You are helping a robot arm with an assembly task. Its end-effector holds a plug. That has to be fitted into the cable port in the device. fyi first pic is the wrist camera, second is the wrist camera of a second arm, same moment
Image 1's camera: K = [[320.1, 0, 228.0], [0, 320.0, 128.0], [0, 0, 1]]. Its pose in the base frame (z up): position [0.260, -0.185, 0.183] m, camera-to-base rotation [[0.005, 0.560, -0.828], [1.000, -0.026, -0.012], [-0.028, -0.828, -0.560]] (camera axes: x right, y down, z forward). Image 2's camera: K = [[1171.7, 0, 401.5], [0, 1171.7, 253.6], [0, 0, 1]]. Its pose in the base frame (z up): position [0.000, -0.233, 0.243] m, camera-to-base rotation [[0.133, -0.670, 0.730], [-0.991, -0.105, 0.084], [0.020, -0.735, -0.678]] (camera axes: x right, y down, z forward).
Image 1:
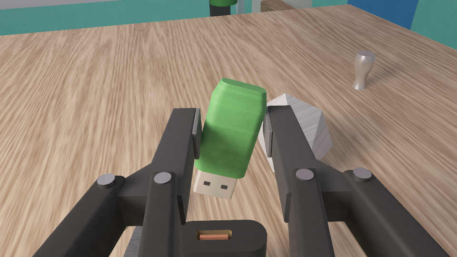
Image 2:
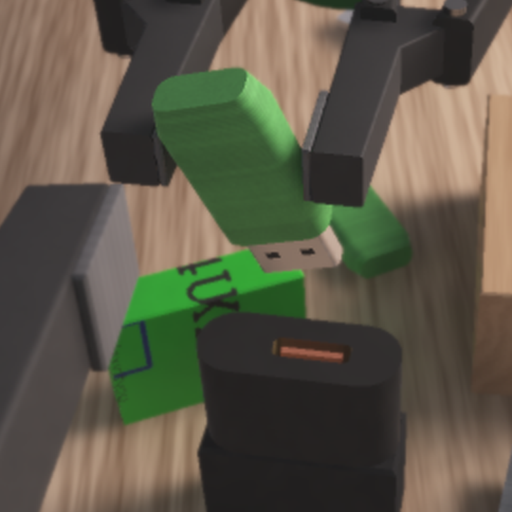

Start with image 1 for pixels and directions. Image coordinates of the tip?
(212,192)
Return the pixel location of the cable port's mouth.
(213,234)
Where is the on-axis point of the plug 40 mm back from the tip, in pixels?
(238,105)
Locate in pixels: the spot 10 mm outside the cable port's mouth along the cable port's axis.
(212,220)
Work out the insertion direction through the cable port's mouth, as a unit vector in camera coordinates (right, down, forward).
[0.03, 0.83, 0.56]
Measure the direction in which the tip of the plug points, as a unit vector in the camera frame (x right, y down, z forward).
[-0.26, 0.89, 0.37]
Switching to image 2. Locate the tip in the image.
(302,260)
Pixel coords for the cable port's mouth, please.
(311,350)
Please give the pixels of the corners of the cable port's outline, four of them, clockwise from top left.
(275,336), (352,345), (348,363), (270,355)
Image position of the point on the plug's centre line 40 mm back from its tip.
(219,122)
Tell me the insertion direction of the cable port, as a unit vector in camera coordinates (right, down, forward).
[-0.02, 0.73, 0.68]
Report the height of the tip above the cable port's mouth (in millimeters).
26.6 mm
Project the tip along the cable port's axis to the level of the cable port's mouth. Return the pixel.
(307,352)
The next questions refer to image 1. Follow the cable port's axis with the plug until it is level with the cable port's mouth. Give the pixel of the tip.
(215,233)
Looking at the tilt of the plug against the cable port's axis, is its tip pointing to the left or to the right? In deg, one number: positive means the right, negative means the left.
-18
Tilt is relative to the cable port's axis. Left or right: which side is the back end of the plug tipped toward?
Right
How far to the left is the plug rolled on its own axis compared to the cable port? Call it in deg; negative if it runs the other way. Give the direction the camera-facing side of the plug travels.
0
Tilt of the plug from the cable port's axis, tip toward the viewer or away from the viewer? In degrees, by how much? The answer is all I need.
Toward, 10°
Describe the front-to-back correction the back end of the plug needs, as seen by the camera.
Leaning toward the camera
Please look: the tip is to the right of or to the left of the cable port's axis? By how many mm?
Right, 0.9 mm
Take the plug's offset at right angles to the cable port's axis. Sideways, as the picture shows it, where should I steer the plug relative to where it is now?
Further left
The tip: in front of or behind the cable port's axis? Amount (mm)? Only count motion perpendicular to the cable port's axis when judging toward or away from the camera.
Behind, 0.6 mm
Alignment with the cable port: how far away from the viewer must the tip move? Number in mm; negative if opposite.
-0.6
